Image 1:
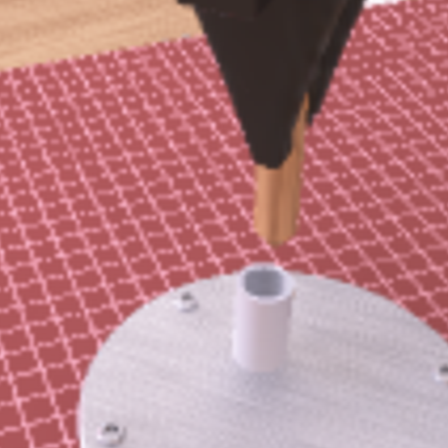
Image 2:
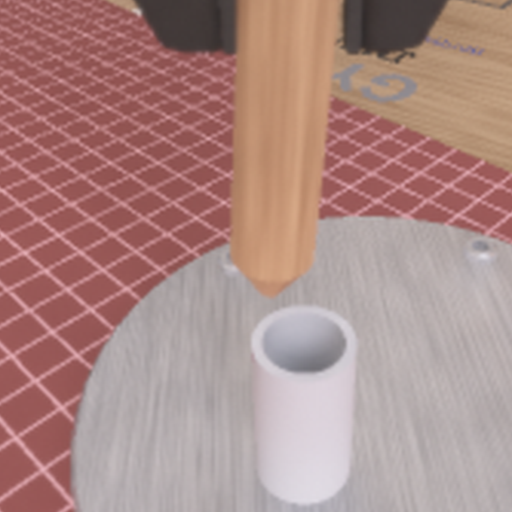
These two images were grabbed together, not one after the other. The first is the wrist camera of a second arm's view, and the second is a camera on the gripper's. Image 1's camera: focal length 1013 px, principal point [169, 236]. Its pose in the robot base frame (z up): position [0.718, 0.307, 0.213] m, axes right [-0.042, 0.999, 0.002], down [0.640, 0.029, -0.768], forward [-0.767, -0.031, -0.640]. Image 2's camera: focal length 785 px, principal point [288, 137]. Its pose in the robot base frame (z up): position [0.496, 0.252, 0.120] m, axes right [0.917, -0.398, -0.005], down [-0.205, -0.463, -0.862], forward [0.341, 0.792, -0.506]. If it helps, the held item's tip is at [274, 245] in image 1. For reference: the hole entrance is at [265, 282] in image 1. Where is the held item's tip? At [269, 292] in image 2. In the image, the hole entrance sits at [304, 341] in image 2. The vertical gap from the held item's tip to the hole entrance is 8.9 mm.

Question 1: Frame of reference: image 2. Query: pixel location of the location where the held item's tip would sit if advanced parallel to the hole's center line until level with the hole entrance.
[270, 341]

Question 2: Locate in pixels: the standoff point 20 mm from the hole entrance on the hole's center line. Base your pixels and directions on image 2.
[305, 224]

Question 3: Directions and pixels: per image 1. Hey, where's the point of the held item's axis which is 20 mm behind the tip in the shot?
[278, 183]

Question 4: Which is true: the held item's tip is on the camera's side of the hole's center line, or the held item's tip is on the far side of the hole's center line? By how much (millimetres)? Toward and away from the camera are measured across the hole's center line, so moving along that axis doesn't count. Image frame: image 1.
far side, 4.3 mm

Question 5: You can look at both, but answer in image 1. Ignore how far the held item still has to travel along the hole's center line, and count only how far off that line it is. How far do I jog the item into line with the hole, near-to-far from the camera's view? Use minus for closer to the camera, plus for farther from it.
-4.3 mm

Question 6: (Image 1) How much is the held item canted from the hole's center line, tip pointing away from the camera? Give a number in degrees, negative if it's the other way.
3

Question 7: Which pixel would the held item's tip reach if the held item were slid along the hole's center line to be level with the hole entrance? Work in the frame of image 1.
[272, 271]

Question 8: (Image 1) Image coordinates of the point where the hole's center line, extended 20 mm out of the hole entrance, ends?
[270, 220]

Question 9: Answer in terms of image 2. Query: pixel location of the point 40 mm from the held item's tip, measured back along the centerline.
[288, 6]

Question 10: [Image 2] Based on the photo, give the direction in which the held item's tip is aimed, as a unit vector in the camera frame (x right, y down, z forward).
[-0.06, 0.86, 0.51]

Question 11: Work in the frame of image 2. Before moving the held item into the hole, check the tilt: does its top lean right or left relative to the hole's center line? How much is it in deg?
right, 4°

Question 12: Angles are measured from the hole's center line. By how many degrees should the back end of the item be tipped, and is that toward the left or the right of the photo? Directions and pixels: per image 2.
4°, toward the left.
